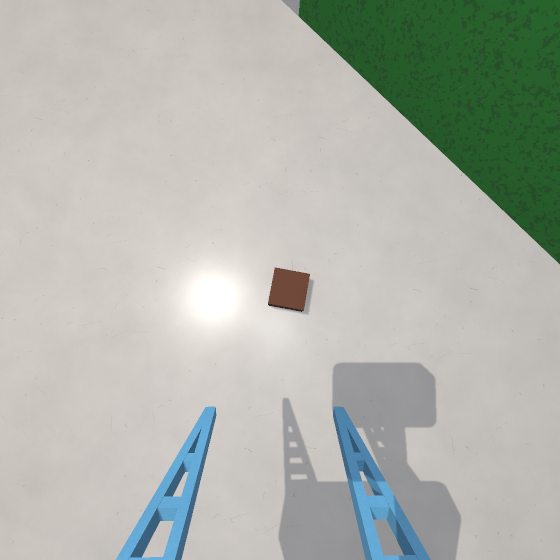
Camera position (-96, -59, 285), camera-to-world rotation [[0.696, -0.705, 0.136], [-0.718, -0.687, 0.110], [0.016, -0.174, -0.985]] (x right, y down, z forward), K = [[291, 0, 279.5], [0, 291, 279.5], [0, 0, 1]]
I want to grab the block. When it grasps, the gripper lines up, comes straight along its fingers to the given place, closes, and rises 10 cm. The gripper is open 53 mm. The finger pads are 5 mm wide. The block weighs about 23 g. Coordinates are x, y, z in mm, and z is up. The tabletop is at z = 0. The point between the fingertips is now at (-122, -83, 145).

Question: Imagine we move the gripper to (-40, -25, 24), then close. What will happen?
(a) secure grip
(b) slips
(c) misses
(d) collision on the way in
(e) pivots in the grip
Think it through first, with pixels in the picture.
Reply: Open fingertips: (263, 260) and (320, 260)
Their height above the table: 24 mm
Way in: clear.
Between the pads: nothing. They close 4 mm to the side of it.
Answer: c

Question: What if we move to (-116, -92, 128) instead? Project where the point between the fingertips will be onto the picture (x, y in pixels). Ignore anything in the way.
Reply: (296, 405)

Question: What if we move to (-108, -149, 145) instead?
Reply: (405, 496)

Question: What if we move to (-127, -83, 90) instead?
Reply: (269, 393)

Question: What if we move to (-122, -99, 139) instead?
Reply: (299, 433)
